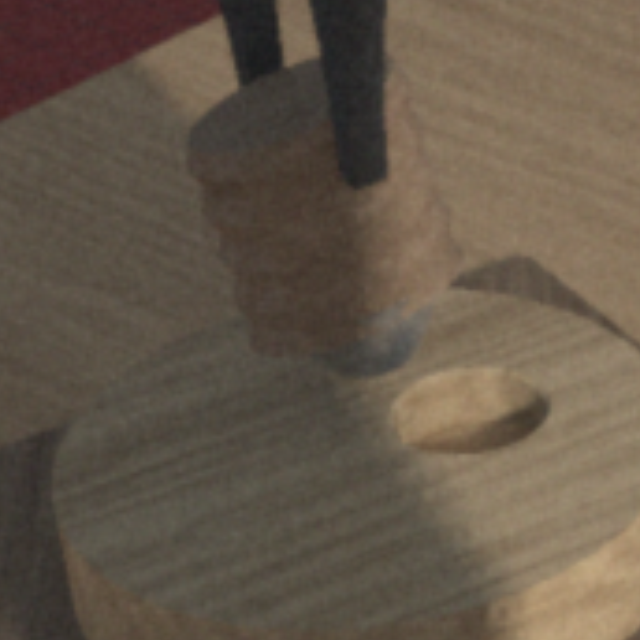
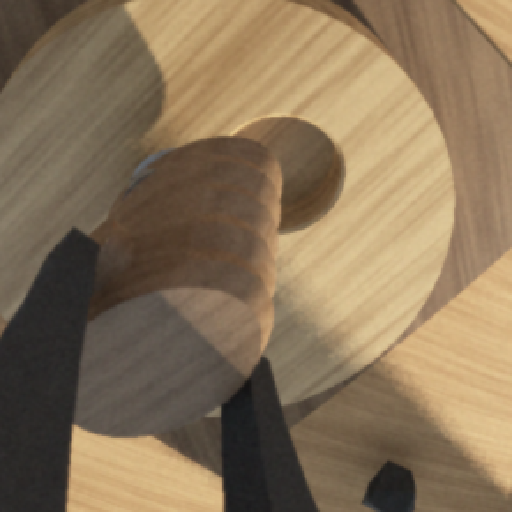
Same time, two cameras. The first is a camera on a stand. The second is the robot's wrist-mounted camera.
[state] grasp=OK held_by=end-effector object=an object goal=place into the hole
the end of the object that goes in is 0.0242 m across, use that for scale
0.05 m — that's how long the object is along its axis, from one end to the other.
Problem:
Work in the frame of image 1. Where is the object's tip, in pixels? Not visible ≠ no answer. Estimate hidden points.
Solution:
x=374, y=350

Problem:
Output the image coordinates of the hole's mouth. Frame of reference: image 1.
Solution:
x=470, y=410

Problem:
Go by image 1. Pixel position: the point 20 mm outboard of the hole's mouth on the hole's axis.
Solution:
x=457, y=310

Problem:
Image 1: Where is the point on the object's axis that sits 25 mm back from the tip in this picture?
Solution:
x=334, y=228

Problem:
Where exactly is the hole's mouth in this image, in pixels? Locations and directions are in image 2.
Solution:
x=278, y=176

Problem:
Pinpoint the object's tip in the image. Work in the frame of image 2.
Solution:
x=196, y=186

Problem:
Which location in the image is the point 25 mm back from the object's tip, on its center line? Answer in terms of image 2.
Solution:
x=176, y=264

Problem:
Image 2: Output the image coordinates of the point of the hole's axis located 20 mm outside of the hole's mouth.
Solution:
x=289, y=225

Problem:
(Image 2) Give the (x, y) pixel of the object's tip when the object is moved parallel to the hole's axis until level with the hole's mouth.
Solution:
x=196, y=166

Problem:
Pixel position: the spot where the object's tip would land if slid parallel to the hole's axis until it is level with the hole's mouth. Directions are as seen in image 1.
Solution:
x=381, y=394

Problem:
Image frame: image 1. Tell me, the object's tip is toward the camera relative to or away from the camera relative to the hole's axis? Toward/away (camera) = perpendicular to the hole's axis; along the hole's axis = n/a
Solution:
away

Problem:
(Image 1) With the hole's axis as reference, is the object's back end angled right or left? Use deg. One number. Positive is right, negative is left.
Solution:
-8

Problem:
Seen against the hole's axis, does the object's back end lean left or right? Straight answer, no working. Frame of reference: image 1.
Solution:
left
